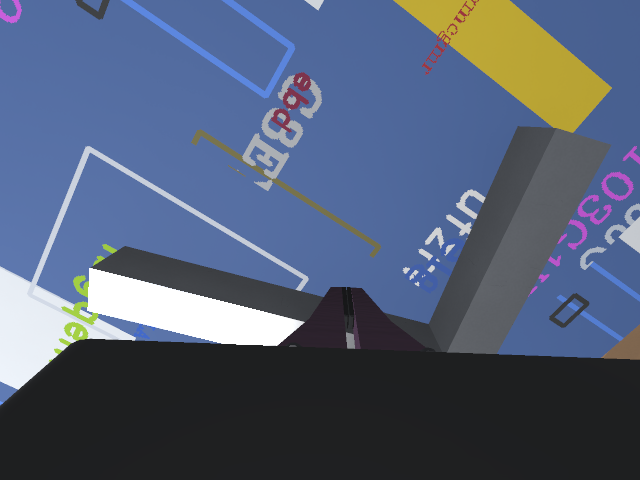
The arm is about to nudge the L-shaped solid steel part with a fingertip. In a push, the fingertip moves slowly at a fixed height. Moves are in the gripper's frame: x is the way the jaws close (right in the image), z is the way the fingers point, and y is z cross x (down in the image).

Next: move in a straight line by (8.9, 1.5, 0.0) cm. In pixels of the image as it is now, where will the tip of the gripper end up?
(544, 328)

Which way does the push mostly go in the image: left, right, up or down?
right

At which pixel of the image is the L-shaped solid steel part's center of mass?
(365, 298)

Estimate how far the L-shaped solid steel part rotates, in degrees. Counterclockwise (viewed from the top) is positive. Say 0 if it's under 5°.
0

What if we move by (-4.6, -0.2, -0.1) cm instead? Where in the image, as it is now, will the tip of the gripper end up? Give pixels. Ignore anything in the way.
(240, 284)
